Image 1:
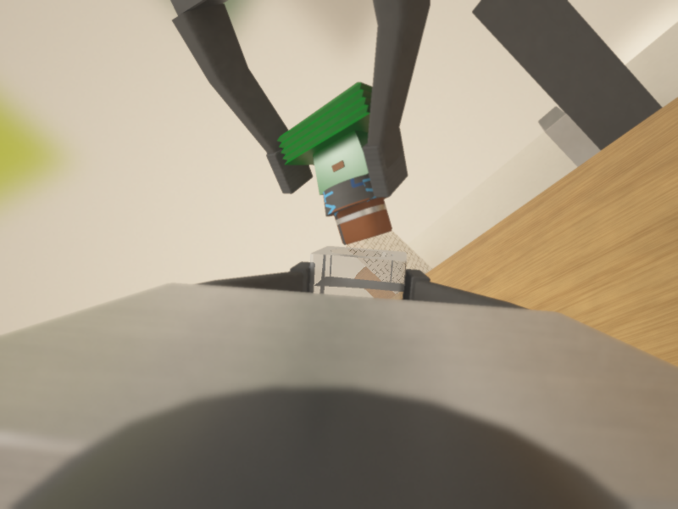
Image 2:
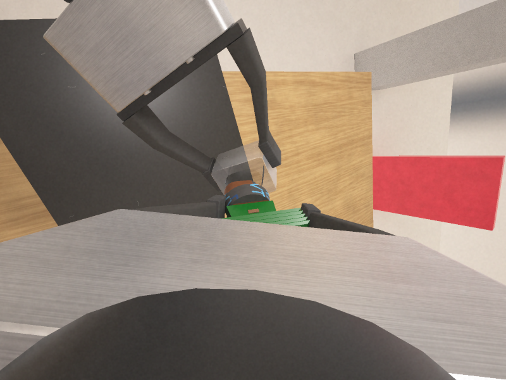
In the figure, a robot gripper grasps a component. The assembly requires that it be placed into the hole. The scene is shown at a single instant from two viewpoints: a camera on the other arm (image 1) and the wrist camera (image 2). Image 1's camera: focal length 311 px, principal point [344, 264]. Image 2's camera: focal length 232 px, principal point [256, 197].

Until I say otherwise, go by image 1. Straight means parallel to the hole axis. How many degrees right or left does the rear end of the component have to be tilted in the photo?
20° right.
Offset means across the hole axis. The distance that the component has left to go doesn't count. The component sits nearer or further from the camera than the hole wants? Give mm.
Further, 1.5 mm.
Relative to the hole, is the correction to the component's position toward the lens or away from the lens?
Toward the lens
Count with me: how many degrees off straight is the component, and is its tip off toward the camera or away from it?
4 degrees, toward the camera.
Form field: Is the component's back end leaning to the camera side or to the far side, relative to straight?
The back end leans 4° to the far side.
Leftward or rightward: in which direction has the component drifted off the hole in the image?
Rightward
